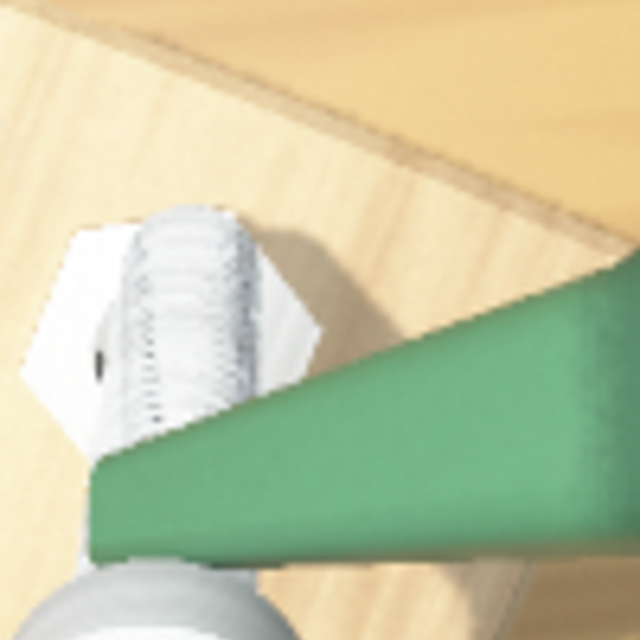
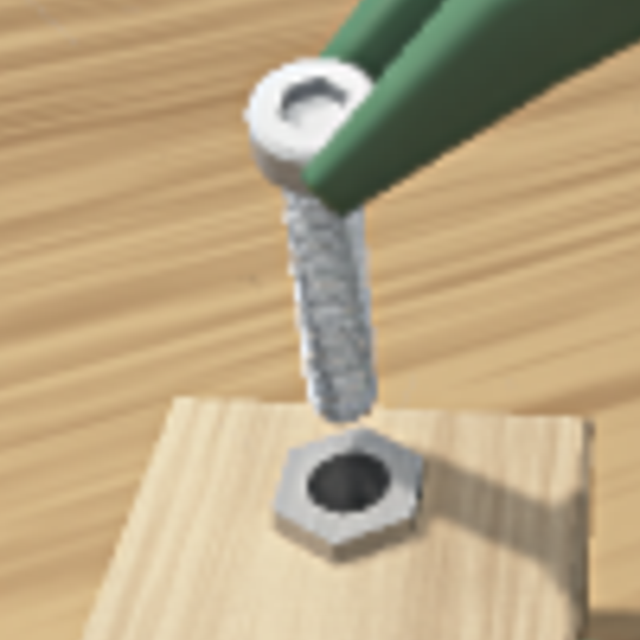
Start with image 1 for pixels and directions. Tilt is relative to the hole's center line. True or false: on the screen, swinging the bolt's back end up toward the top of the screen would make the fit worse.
False
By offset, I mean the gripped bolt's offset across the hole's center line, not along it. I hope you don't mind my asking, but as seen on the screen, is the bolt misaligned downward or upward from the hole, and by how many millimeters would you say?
Upward, 5.5 mm
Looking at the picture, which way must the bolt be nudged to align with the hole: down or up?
Down
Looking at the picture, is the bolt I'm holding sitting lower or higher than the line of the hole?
higher
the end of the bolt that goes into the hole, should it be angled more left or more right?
left
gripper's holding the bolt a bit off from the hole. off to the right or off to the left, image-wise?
to the right
